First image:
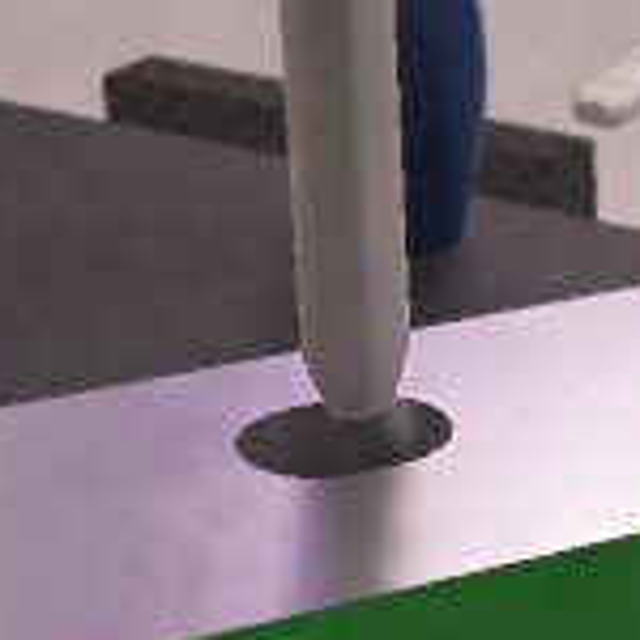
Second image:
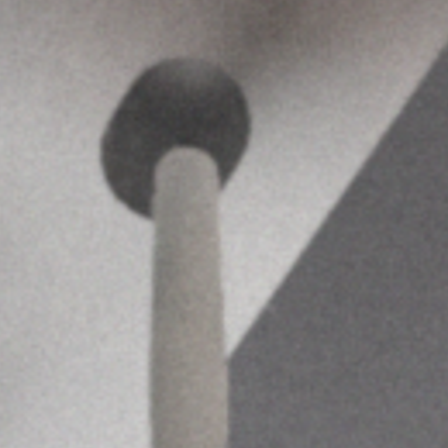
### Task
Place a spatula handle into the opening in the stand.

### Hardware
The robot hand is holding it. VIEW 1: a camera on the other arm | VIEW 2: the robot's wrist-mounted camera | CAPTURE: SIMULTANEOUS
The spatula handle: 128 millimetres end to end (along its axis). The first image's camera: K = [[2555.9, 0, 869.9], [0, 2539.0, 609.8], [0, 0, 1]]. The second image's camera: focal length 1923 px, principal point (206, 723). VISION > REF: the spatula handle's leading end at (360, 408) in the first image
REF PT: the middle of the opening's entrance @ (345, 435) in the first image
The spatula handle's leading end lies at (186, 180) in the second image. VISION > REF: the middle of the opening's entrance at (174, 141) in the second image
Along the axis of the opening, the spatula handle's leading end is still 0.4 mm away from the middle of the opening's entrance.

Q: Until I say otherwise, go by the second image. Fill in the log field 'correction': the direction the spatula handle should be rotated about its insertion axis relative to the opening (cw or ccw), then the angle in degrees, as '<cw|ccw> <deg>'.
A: cw 34

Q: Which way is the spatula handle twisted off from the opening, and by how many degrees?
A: Counterclockwise, 34°

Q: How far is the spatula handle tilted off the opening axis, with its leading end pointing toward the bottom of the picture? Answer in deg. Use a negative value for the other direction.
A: -5

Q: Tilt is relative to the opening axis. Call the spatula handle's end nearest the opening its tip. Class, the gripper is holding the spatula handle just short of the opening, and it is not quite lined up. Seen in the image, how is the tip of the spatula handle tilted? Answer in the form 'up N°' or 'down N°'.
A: up 5°

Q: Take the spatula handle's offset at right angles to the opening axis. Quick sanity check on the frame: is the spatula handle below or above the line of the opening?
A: Below

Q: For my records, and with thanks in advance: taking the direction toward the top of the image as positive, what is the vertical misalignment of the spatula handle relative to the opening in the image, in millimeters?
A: -3 mm
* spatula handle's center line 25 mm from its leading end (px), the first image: (338, 37)
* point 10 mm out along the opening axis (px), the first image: (335, 296)
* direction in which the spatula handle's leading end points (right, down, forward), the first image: [-0.02, 0.92, 0.40]
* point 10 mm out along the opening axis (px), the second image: (167, 169)
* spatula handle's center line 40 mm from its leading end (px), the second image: (187, 376)
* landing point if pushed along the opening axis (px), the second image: (186, 179)
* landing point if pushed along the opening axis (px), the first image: (360, 414)
